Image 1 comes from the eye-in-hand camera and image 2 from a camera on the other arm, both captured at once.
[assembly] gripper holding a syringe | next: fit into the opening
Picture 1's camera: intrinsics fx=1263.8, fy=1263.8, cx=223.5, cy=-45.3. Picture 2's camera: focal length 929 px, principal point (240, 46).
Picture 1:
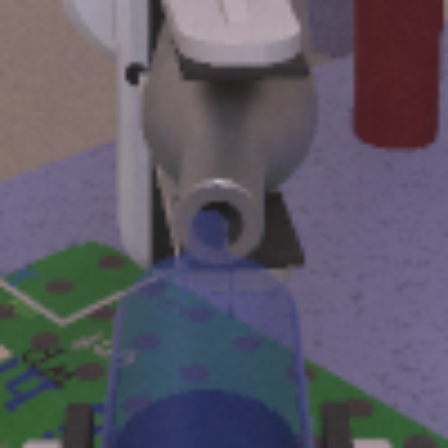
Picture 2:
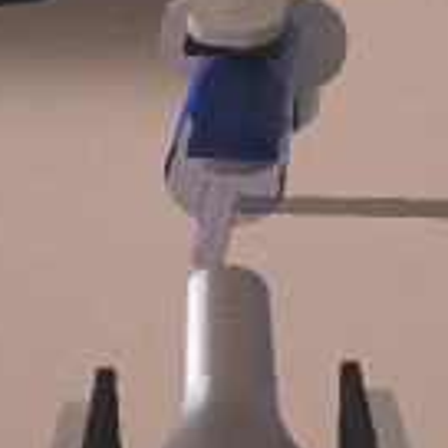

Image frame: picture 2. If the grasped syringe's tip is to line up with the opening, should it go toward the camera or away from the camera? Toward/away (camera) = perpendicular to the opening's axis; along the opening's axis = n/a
away

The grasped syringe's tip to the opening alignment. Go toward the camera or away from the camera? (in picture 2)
away

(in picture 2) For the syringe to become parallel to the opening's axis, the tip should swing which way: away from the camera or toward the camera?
away

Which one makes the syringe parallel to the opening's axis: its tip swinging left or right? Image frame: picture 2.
right

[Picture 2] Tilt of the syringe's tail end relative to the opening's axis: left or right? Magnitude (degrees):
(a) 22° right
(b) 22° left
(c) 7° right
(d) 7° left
c

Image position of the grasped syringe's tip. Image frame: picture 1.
(207, 226)

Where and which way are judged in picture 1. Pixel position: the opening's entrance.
(218, 224)

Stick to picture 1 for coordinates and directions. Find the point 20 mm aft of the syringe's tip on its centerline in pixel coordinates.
(207, 328)

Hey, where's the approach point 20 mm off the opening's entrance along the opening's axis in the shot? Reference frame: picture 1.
(211, 301)

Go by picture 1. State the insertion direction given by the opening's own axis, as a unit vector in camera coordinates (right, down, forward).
[0.04, -0.22, 0.98]

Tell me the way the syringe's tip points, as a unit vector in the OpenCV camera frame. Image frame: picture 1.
[-0.01, -0.34, 0.94]

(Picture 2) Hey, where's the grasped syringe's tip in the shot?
(207, 258)

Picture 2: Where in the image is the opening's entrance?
(227, 295)

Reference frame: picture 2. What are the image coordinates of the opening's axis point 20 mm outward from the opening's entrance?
(225, 202)

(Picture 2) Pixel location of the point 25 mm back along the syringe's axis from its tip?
(228, 161)

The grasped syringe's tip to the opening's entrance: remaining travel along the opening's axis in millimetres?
6 mm

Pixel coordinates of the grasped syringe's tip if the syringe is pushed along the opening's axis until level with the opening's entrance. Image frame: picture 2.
(207, 289)

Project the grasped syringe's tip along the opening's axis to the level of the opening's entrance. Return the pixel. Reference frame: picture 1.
(209, 205)
